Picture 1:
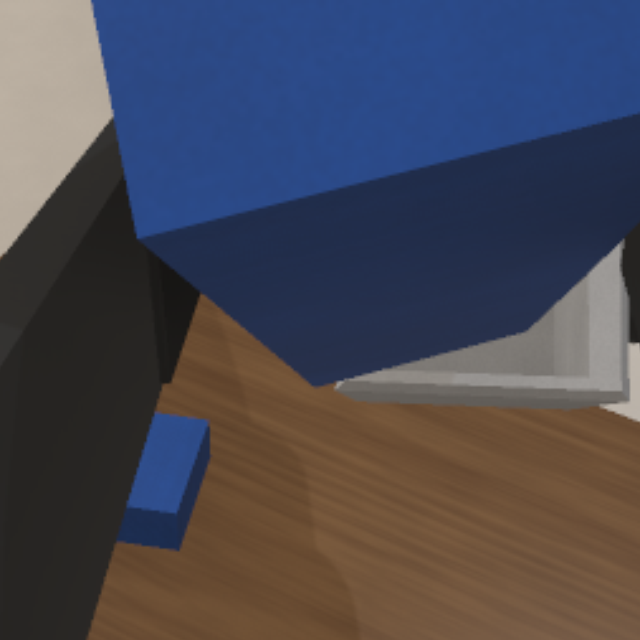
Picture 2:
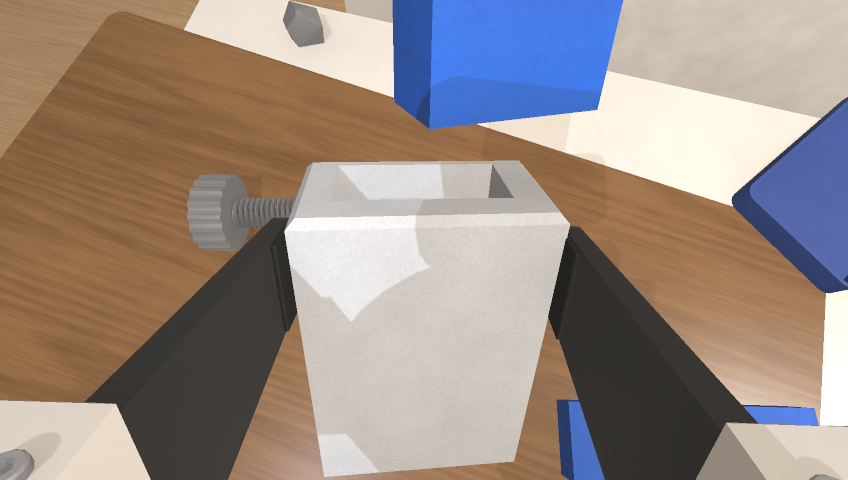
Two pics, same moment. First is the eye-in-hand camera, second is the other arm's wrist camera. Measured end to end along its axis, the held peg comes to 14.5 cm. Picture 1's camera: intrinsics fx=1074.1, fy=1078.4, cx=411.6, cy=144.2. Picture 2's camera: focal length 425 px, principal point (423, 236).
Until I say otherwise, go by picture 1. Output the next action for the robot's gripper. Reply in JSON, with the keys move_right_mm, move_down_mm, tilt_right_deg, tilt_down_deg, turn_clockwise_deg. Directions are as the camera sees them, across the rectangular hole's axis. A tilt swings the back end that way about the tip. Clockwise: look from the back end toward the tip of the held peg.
{"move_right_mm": 16.7, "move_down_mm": 1.1, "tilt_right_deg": -1, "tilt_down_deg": 1, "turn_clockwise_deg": 17}
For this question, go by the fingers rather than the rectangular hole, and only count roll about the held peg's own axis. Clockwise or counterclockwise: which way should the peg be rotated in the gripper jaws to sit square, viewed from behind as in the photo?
Clockwise
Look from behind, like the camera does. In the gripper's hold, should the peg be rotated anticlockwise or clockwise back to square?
It should be rotated clockwise by 17 degrees.
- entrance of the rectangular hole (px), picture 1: (488, 321)
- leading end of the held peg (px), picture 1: (407, 306)
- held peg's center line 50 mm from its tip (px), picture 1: (411, 260)
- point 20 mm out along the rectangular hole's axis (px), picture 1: (495, 311)
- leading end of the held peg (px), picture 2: (494, 105)
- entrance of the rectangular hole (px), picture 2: (420, 180)
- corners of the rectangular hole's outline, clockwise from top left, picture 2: (337, 165), (492, 164), (513, 197), (330, 201)
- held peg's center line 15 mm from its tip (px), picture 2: (502, 34)
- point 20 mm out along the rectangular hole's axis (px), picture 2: (422, 98)
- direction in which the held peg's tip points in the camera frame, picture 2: [-0.02, 0.84, 0.54]
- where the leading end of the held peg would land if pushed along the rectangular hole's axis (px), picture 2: (486, 180)
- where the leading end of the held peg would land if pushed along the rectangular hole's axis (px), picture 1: (408, 316)
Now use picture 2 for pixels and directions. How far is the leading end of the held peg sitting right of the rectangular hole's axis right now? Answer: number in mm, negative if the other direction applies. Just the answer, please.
16.6
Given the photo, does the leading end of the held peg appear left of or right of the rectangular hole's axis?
right
